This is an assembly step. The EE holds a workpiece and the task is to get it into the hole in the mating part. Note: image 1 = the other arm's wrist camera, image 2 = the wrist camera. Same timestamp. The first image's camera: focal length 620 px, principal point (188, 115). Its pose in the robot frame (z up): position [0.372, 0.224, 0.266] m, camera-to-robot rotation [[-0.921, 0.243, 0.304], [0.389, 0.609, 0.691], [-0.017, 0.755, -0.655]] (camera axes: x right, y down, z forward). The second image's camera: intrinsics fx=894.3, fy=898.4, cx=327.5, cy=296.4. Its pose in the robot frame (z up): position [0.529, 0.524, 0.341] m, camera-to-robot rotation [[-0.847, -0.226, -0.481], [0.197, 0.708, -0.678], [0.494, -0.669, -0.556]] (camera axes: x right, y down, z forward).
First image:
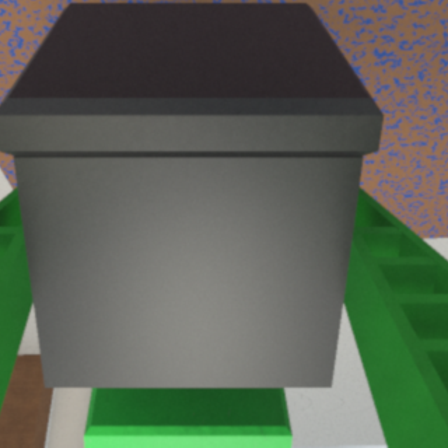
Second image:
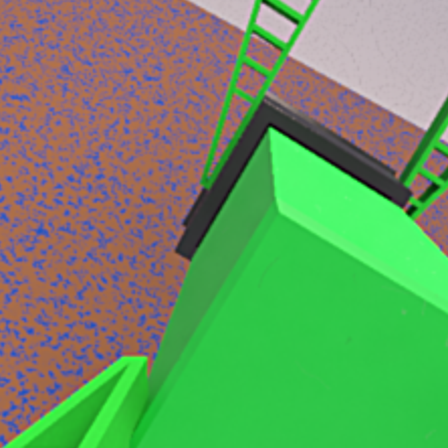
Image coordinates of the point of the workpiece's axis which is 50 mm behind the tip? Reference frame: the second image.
(304, 276)

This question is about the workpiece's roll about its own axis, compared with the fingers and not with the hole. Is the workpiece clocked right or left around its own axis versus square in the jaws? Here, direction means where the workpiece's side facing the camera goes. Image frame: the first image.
right

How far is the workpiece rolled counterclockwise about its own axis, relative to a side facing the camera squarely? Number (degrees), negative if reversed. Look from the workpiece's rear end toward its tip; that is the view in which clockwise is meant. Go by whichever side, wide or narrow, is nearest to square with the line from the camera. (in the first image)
0

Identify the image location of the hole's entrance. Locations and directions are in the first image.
(188, 291)

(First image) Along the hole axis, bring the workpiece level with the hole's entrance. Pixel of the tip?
(188, 291)

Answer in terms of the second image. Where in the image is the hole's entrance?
(294, 222)

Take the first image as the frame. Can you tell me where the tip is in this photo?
(188, 351)

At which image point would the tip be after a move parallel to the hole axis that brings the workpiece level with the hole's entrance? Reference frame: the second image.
(293, 222)

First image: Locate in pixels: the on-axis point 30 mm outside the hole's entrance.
(188, 393)

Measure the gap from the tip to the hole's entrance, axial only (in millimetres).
16.8 mm

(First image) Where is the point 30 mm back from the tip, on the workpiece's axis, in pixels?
(188, 443)

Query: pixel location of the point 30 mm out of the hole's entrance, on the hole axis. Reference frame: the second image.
(298, 242)

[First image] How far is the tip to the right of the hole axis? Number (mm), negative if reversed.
0.0

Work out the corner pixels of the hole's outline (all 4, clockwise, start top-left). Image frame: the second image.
(269, 121), (392, 198), (317, 317), (195, 246)

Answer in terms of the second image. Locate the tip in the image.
(296, 233)

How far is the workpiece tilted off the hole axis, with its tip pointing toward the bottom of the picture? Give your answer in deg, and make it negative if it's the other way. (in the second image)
0
